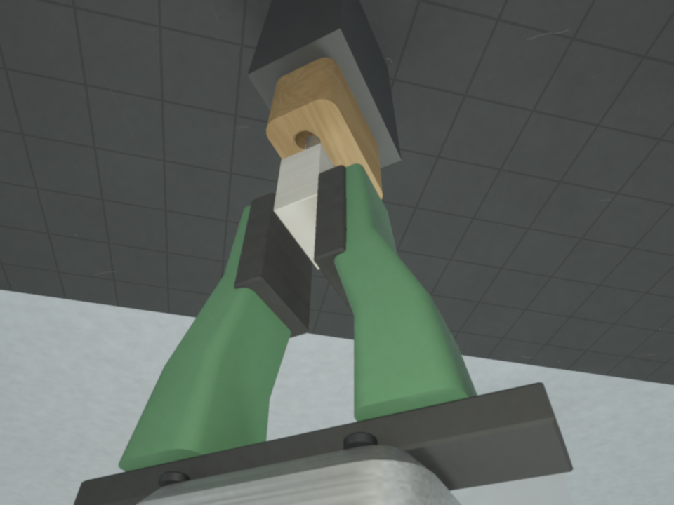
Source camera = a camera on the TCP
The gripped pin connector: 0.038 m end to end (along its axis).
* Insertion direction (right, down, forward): [0.01, -0.70, 0.71]
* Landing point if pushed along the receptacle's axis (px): (321, 155)
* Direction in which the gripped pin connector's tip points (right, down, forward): [0.01, -0.70, 0.71]
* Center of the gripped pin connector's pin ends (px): (321, 156)
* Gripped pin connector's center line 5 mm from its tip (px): (321, 164)
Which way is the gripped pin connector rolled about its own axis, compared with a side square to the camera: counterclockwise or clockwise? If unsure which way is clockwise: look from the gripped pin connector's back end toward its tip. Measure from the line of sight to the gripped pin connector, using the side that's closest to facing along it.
Counterclockwise
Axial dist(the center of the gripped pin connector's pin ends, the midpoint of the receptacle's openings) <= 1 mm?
Yes
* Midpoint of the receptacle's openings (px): (314, 156)
